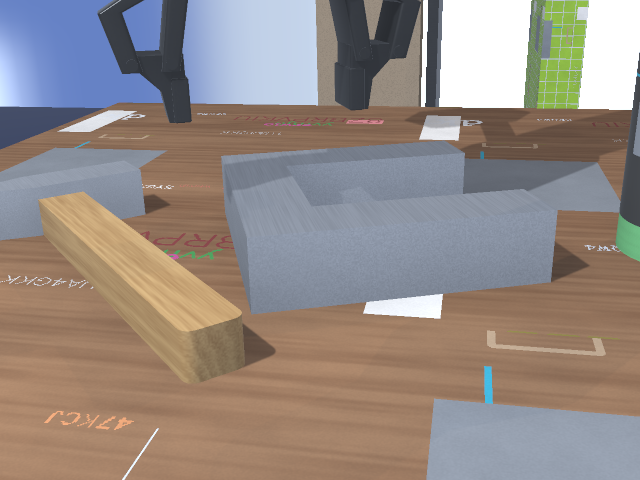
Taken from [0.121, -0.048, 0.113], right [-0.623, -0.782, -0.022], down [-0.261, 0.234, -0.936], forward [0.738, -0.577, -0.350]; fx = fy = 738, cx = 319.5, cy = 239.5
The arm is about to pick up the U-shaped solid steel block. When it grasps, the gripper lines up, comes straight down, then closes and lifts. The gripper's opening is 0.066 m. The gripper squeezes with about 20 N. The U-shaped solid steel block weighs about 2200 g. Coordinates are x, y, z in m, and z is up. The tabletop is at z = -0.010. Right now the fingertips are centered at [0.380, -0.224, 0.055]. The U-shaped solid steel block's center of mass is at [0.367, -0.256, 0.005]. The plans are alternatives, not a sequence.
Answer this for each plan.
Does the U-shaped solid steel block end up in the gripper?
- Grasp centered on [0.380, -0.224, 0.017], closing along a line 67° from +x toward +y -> No
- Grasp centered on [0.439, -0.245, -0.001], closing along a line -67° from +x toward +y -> No
